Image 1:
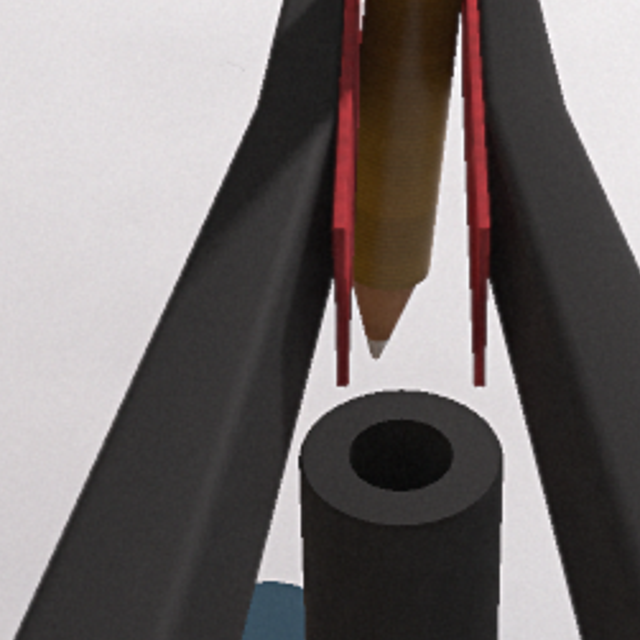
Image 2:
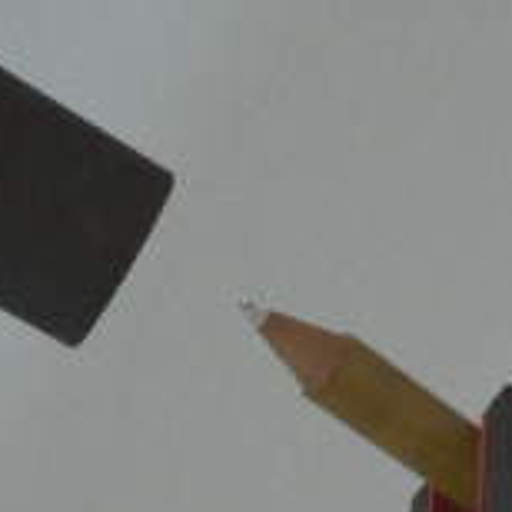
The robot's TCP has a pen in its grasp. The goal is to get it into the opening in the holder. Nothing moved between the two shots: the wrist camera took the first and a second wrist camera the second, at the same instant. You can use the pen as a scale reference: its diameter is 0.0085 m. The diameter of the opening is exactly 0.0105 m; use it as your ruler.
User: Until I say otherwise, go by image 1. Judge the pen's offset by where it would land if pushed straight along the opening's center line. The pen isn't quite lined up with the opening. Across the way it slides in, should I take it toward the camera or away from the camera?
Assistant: toward
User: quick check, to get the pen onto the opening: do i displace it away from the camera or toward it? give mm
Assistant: toward the camera, 0.6 mm
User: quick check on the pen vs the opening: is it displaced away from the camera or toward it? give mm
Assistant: away from the camera, 0.6 mm
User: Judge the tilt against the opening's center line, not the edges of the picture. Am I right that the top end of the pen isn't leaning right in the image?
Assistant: No
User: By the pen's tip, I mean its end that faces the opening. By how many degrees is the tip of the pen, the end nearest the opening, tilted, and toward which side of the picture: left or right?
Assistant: 5° to the left
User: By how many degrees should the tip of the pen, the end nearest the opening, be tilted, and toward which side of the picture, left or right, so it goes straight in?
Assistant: 5° to the right
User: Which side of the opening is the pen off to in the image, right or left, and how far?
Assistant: Left, 2.4 mm
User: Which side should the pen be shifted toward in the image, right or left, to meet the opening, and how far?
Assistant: Right, 2.4 mm
